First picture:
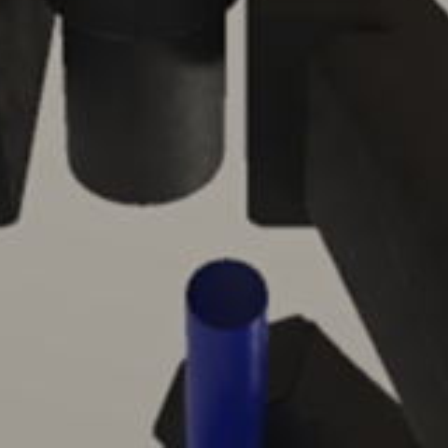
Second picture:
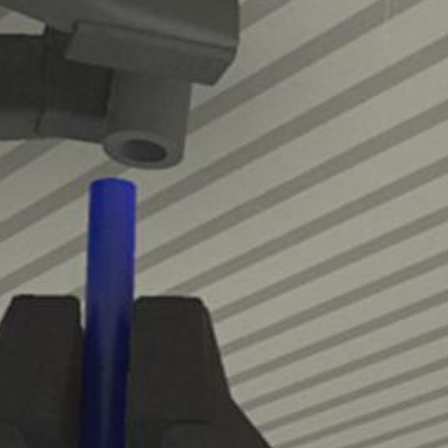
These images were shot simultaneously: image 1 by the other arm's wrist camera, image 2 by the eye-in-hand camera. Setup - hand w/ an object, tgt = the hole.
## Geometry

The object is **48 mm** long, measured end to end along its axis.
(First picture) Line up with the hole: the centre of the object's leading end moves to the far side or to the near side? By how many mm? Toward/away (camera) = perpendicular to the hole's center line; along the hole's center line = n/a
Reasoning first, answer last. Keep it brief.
The first picture: tip at (226, 293), hole at (146, 149)
The second picture: tip at (113, 187), hole at (142, 151)
Let g be the gap along the axis, d the offset away from the first picture's camera, and s the offset to the right in the first picture
s ≈ 7.3 mm
In the first picture it looks 12.7 mm out along the axis: 0.76 g - 0.65 d + 0.03 s = 12.7
In the second picture it looks -3.8 mm across the axis (right is positive): 0.96 d + 0.27 s = -3.8
Solving: g = 11.3 mm, d = -6.0 mm
Answer: Far side, 6.0 mm
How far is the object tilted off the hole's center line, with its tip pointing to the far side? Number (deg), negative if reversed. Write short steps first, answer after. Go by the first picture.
Tip at (226, 293)
20 mm back along its center line: (224, 425)
If it were straight, that would be at (224, 447)
The difference has a component of 21.1 px to the far side
At about 9.09 px/mm, that's 21.1 / 9.09 = 2.3 mm
Its rear end leans asin(2.3 / 20) = 7° that way, so its tip points to the near side
Answer: -7
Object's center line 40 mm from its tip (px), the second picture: (105, 446)
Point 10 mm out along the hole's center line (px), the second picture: (135, 204)
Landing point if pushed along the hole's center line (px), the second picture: (122, 123)
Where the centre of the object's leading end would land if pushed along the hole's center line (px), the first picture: (228, 196)
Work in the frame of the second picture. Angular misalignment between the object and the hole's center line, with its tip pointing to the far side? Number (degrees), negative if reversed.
-1
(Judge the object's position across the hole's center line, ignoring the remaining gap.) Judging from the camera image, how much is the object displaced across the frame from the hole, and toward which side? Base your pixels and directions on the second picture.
4.0 mm toward the left
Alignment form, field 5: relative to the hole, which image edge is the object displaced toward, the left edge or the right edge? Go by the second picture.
Left edge
